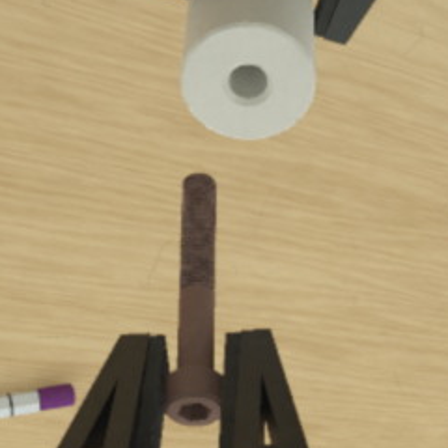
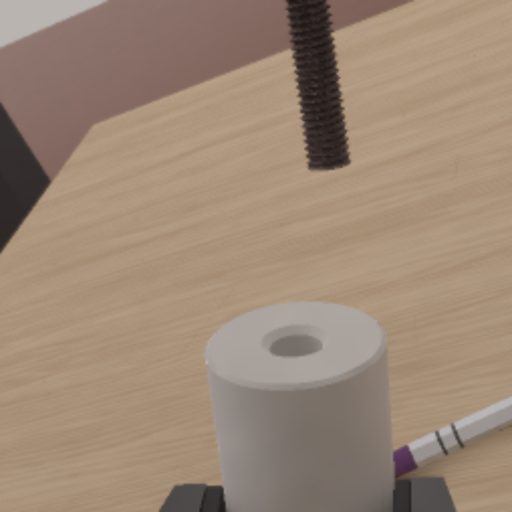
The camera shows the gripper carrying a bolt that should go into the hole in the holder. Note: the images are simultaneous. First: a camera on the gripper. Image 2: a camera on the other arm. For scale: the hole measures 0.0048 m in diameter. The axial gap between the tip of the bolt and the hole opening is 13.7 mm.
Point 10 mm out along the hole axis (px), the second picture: (285, 235)
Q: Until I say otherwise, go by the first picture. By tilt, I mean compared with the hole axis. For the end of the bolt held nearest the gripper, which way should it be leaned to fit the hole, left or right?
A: left
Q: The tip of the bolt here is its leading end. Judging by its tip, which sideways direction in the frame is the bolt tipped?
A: Left
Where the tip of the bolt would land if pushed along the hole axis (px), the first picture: (204, 116)
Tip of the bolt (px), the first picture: (199, 183)
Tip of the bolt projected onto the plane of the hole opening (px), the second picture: (340, 308)
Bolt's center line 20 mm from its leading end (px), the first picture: (196, 322)
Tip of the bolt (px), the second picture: (329, 166)
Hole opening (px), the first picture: (247, 84)
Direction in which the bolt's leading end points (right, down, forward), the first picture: [-0.01, -0.80, 0.60]
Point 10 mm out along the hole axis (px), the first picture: (246, 132)
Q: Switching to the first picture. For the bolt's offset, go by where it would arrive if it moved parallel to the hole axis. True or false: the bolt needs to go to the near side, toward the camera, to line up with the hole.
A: True
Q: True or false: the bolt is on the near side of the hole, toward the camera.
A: False
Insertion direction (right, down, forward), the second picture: [0.08, 0.83, 0.55]
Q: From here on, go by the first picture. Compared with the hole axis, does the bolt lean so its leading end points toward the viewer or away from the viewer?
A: Toward
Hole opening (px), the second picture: (295, 340)
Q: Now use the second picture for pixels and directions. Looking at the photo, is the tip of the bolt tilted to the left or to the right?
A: To the right.
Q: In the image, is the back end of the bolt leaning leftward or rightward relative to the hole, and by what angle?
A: Leftward, 3.4°
